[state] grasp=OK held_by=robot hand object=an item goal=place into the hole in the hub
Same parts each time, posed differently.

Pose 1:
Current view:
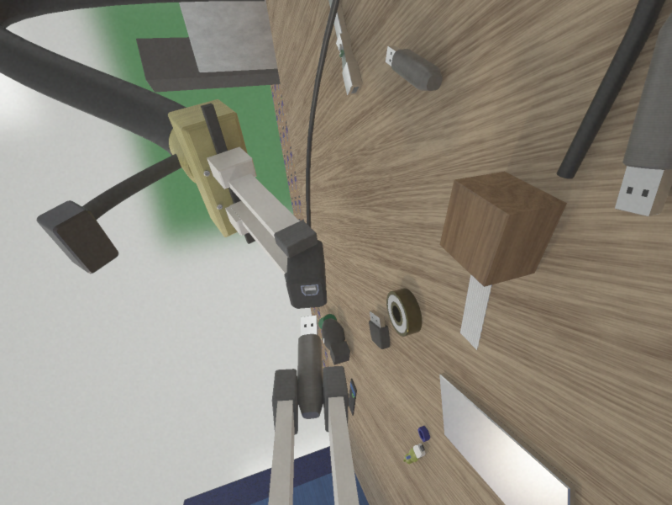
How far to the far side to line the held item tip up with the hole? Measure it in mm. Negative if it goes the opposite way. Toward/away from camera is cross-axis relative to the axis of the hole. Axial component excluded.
3.4

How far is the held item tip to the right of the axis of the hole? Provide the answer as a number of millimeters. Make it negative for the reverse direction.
-0.4

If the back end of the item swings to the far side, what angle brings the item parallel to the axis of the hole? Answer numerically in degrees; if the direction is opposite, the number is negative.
0

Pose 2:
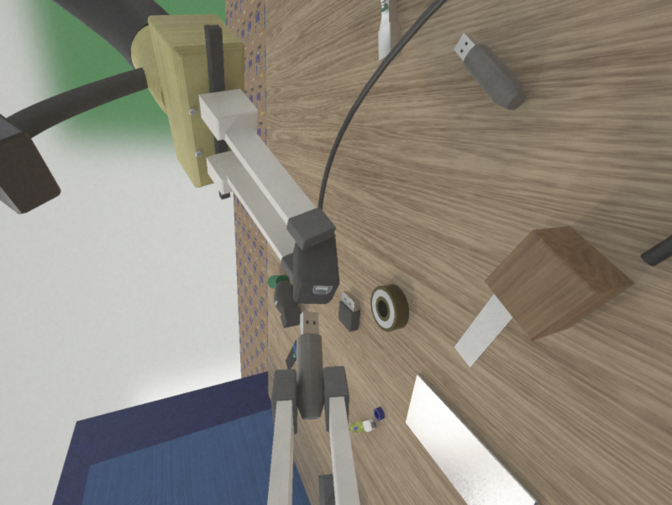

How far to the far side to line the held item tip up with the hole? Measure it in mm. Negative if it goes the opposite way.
0.0

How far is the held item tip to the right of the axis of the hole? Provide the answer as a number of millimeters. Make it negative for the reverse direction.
-7.6

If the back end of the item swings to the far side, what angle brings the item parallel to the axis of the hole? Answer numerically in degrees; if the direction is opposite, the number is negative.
0

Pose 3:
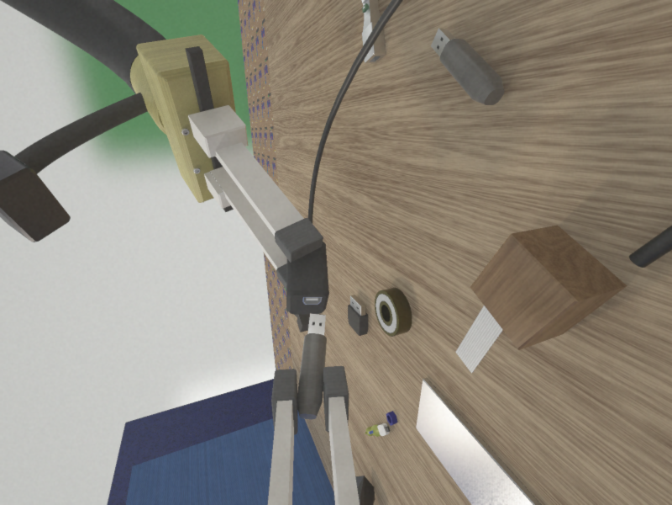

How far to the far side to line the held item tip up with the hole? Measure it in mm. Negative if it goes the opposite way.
-0.4

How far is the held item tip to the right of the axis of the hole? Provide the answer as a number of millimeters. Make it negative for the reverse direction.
2.4

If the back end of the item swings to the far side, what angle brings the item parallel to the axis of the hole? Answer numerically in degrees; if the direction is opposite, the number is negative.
7

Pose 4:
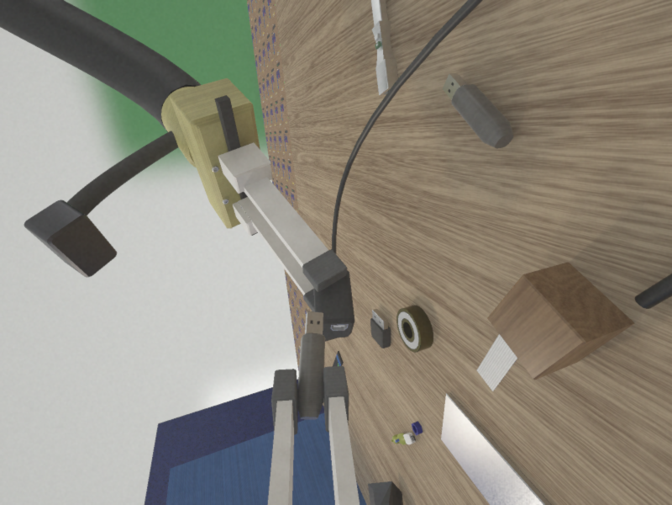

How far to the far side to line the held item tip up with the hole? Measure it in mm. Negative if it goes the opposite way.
24.9

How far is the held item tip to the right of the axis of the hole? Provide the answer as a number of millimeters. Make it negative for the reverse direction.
-13.1

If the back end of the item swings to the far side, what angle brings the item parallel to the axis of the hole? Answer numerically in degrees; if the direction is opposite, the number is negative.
0

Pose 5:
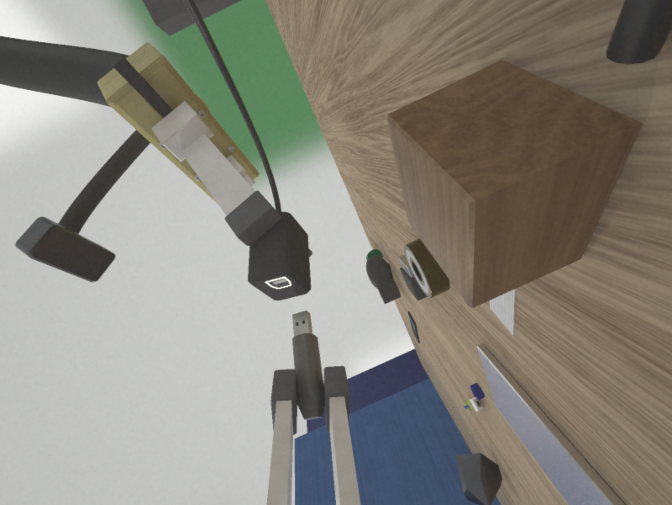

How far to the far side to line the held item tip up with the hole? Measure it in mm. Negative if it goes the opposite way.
-21.2

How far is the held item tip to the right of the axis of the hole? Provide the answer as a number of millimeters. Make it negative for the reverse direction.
10.4

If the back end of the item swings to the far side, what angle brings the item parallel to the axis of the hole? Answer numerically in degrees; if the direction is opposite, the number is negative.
1
